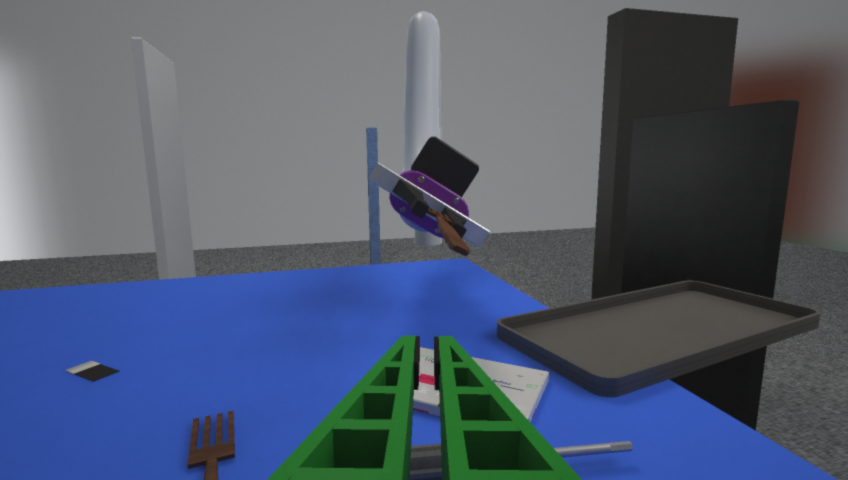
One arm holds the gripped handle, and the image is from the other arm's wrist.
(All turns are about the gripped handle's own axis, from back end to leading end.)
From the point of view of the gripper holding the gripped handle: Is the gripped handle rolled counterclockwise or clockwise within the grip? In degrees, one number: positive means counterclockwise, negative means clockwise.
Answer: -5
